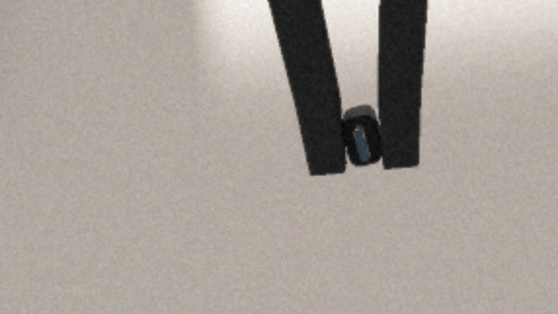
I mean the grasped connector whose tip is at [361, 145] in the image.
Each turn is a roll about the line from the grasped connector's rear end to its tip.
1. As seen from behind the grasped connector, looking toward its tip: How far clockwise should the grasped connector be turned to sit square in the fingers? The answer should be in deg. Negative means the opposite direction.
-9
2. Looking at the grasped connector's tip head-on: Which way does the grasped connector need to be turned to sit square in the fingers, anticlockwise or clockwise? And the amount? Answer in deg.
Clockwise, 9°
